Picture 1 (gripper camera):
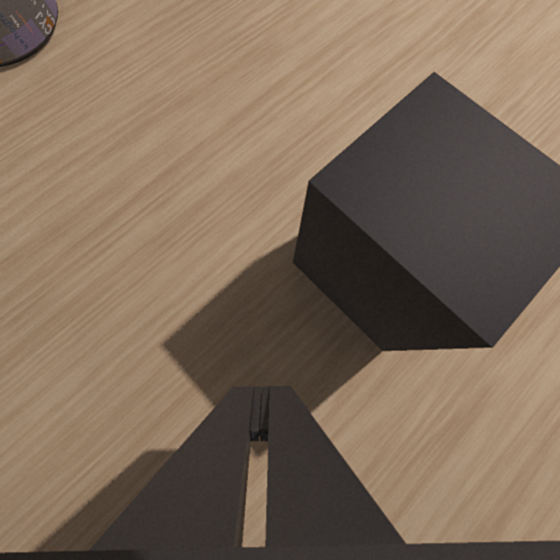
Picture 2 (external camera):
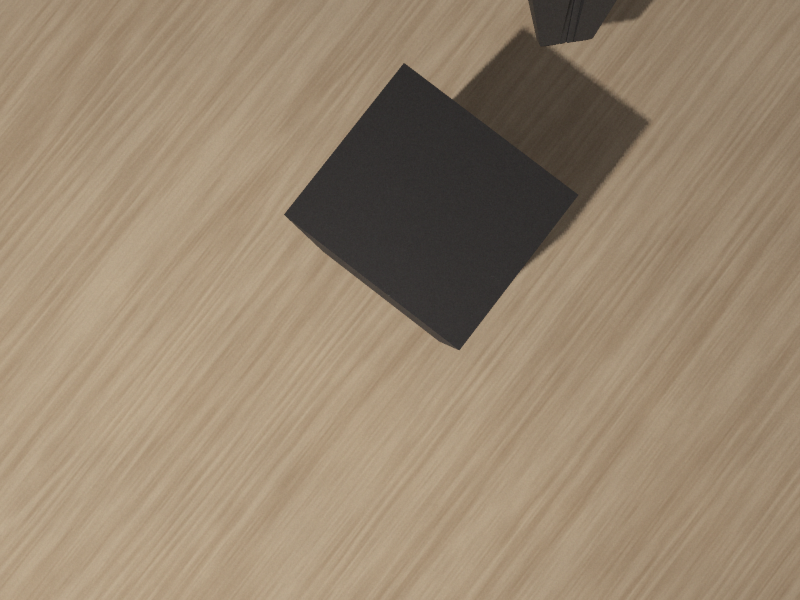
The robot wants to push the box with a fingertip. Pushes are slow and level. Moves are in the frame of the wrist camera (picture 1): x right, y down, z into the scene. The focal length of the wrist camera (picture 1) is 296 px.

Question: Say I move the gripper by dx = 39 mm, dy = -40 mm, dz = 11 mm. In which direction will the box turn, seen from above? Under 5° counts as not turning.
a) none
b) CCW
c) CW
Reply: a

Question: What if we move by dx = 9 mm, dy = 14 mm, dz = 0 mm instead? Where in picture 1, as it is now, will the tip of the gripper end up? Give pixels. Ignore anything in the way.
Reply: [290, 435]
